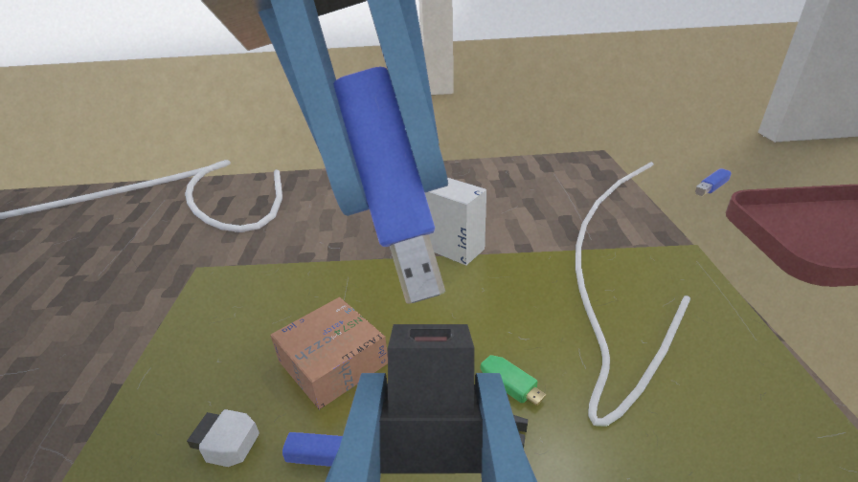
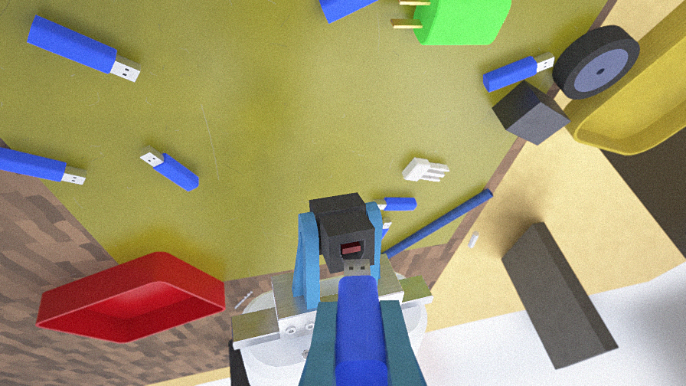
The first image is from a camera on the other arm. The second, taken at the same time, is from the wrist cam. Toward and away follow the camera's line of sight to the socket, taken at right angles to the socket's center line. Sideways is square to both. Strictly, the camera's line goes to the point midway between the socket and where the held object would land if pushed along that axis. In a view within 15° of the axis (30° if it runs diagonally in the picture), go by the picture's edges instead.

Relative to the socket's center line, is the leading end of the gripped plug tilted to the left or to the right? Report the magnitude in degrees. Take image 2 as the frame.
12° right
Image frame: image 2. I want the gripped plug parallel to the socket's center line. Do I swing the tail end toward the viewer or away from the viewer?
away
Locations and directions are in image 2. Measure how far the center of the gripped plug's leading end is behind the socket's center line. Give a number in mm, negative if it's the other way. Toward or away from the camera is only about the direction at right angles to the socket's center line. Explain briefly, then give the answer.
Image 2: leading end at (357, 268), socket at (352, 251)
Image 1: leading end at (426, 297), socket at (430, 335)
Let g be the gap along the axis, d the offset away from image 2's camera, and s the offset to the right in image 2
s ≈ -1.2 mm
In image 2 it looks 5.6 mm out along the axis: 0.64 g + 0.77 d + 0.01 s = 5.6
In image 1 it looks 7.2 mm out along the axis: 0.95 g - 0.28 d + 0.11 s = 7.2
Solving: g = 7.9 mm, d = 0.7 mm
Answer: 0.7
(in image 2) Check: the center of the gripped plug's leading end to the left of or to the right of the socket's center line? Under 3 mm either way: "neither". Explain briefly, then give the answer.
Leading end at (357, 268), socket at (352, 251)
Gap along the axis ≈ 7.9 mm
Pushed straight in, it lands at (349, 254)
Its miss has a component of 3.6 px to the left
Scale that way ≈ 2.96 px/mm
Offset = 3.6 / 2.96 = 1.2 mm
Answer: neither
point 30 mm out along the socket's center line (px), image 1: (430, 184)
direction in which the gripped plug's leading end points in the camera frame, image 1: [0.28, 0.96, -0.04]
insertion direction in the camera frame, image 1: [0.00, 0.99, 0.11]
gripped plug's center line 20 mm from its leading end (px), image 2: (358, 307)
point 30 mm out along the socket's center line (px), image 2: (385, 315)
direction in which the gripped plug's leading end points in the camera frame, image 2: [0.01, -0.34, 0.94]
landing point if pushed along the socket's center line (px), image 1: (426, 336)
